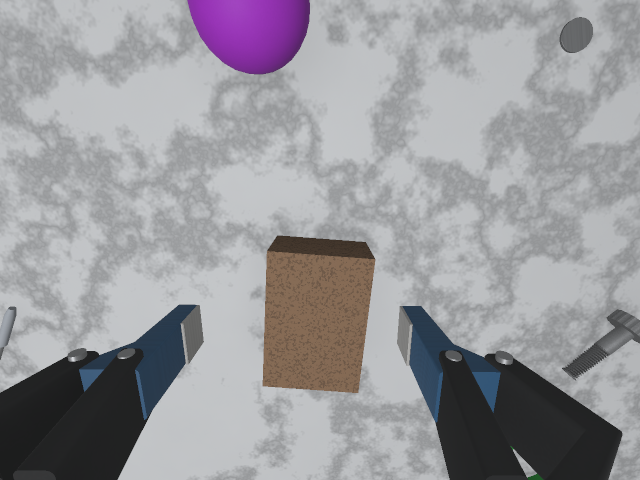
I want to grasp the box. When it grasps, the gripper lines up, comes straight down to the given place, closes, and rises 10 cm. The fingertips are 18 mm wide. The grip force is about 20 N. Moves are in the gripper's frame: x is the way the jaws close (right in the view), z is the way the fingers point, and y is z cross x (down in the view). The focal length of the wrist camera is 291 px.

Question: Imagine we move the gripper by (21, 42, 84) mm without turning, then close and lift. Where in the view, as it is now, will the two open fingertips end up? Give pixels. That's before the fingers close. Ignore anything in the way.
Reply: (280, 314) and (394, 315)

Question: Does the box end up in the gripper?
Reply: No.
